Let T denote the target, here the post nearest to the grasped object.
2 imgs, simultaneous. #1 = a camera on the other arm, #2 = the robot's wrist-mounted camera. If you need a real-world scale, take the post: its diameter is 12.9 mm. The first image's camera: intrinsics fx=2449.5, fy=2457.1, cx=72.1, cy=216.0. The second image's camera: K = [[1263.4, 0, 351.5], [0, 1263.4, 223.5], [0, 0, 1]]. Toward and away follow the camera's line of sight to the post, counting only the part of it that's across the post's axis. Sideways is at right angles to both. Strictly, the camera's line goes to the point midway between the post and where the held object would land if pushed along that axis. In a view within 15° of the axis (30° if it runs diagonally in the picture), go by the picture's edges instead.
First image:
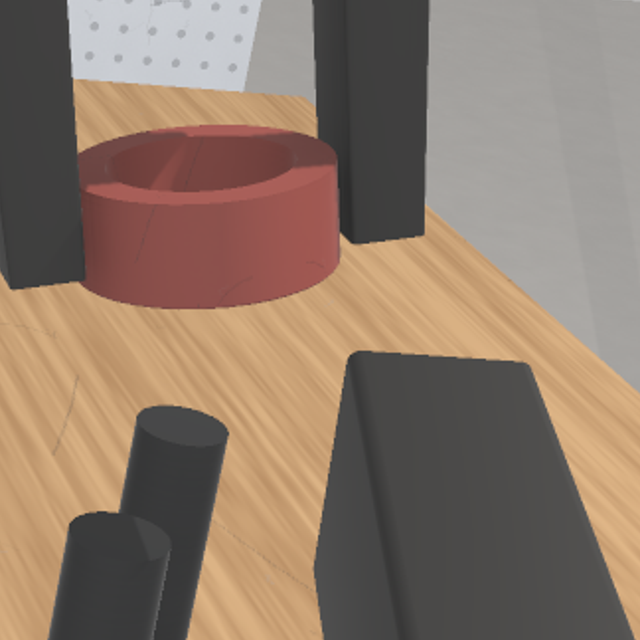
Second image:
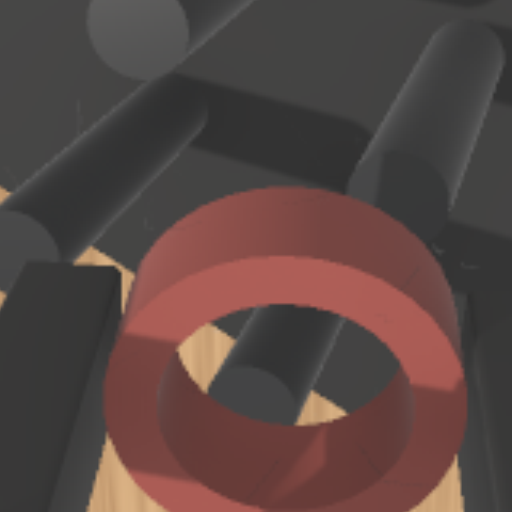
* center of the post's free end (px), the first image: (119, 536)
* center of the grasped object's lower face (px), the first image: (205, 263)
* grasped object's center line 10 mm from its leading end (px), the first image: (201, 183)
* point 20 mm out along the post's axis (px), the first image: (148, 388)
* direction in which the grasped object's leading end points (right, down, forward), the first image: [0.07, 0.95, 0.31]
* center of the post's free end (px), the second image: (397, 200)
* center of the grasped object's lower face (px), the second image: (291, 332)
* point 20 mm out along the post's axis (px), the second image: (364, 271)
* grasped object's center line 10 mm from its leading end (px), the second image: (286, 395)
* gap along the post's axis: 37.0 mm
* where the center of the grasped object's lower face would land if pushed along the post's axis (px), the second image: (368, 188)
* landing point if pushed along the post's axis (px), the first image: (151, 541)
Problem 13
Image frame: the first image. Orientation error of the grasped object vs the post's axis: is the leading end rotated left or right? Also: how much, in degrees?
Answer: 13° right
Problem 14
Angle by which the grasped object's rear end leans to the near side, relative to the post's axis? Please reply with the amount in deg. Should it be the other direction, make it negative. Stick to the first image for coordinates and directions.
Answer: 0
